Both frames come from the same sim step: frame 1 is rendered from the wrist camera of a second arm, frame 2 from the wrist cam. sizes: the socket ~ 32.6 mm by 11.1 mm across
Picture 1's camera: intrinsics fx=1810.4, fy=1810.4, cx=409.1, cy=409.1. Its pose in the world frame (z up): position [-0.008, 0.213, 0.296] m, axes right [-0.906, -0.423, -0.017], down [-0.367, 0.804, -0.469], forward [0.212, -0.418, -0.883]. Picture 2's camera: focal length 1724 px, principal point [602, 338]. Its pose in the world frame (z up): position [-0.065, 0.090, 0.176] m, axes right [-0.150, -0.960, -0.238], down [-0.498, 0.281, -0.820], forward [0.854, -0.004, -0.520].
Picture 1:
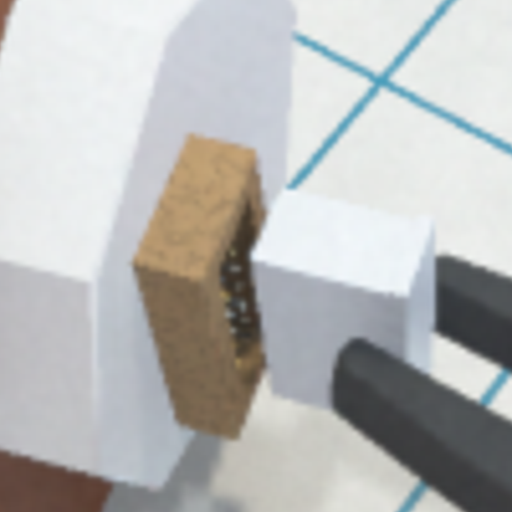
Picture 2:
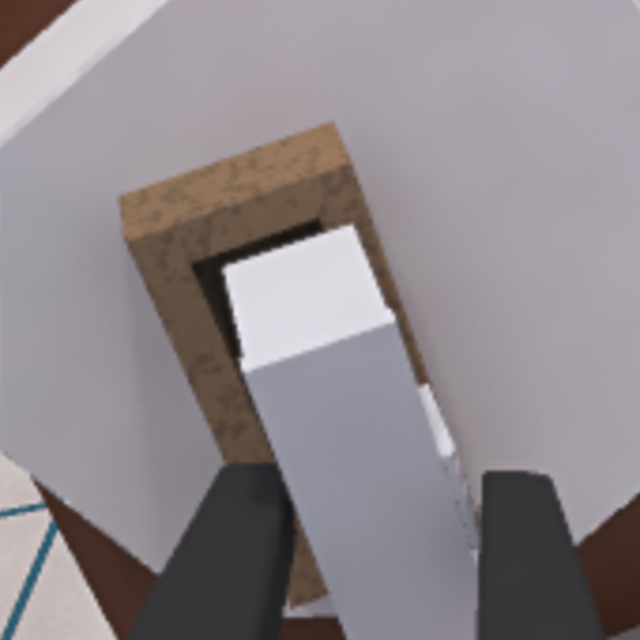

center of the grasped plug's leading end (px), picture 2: [345, 405]

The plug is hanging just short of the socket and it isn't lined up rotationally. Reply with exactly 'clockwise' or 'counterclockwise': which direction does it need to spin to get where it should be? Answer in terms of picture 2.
counterclockwise
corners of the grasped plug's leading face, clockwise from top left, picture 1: [279, 186], [296, 328], [270, 395], [249, 258]

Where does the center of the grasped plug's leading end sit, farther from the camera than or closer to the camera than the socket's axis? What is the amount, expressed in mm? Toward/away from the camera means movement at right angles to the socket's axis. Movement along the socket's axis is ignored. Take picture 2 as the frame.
0.3 mm closer
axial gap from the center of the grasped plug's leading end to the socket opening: 3.0 mm
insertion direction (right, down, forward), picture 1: [-0.96, -0.25, 0.15]
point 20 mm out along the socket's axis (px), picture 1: [397, 342]
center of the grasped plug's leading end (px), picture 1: [274, 296]
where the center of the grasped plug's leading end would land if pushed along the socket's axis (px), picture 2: [340, 389]
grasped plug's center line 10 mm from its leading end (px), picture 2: [365, 465]
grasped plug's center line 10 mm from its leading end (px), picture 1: [349, 315]

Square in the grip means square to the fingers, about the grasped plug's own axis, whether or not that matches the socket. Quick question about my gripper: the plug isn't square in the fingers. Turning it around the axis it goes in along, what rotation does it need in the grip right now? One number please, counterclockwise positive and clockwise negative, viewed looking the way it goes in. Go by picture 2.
-17°

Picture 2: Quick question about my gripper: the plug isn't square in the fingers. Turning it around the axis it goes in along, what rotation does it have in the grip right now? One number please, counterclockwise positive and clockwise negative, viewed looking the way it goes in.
17°
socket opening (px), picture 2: [319, 399]
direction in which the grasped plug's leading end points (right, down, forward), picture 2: [-0.28, -0.45, 0.84]
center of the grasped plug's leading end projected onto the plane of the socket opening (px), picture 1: [252, 290]

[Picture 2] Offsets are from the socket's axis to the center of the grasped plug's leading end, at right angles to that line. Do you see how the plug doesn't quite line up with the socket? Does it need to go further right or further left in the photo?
It needs to go further left.

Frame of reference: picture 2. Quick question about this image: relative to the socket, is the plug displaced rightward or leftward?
It's displaced rightward.
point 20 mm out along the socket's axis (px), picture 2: [356, 523]

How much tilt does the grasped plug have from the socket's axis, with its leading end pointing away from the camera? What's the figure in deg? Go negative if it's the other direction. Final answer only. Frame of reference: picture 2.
0
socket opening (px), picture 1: [247, 304]
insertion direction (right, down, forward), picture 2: [-0.28, -0.45, 0.84]

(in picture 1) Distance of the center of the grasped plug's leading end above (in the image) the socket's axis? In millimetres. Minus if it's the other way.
+1.9

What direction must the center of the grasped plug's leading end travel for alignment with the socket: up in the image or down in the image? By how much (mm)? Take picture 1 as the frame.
1.9 mm down
